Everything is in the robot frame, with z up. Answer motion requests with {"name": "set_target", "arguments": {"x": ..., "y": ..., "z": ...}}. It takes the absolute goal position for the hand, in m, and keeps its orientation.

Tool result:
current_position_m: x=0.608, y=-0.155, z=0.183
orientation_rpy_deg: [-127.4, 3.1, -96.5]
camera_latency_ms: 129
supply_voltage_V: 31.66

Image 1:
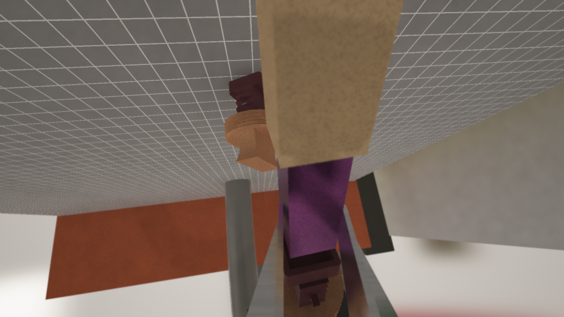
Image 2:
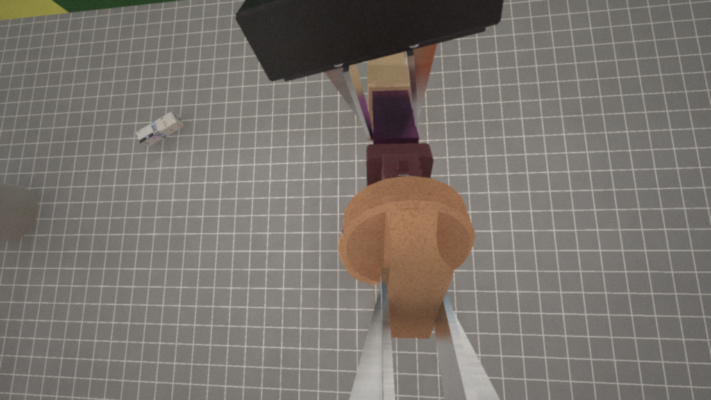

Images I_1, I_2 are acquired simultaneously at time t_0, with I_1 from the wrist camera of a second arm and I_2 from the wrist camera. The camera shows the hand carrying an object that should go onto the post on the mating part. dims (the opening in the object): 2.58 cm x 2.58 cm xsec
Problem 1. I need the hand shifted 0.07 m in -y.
{"name": "set_target", "arguments": {"x": 0.608, "y": -0.225, "z": 0.183}}
